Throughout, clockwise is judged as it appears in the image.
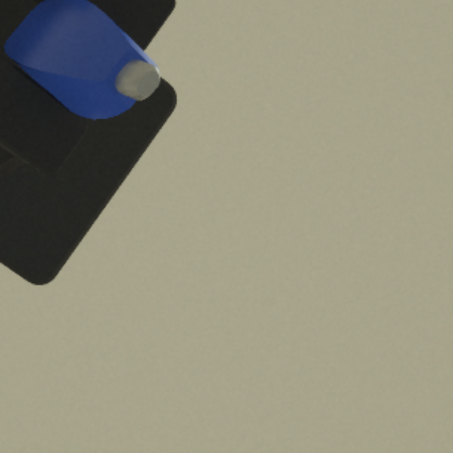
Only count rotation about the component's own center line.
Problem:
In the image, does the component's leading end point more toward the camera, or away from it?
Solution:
toward
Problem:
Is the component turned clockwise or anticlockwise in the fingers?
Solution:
clockwise
